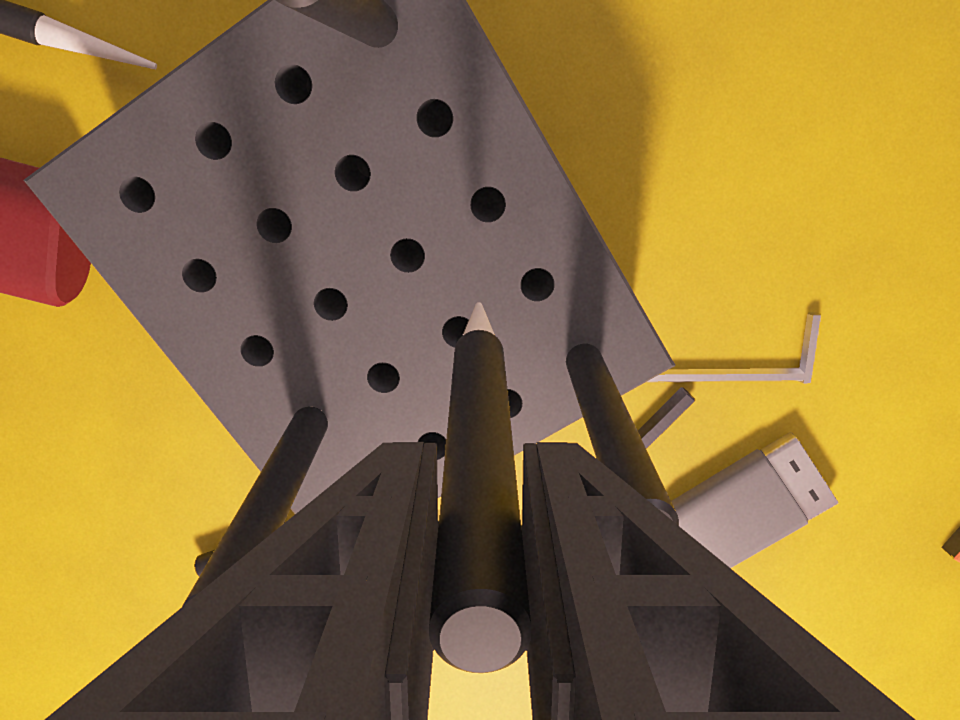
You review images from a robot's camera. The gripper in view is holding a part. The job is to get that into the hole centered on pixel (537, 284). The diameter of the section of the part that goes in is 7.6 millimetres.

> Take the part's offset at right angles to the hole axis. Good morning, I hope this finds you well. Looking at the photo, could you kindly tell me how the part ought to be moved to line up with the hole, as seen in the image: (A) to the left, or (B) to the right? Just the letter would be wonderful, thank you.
B
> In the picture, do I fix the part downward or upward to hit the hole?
Fix it upward in the picture.
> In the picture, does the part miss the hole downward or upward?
It misses downward in the picture.
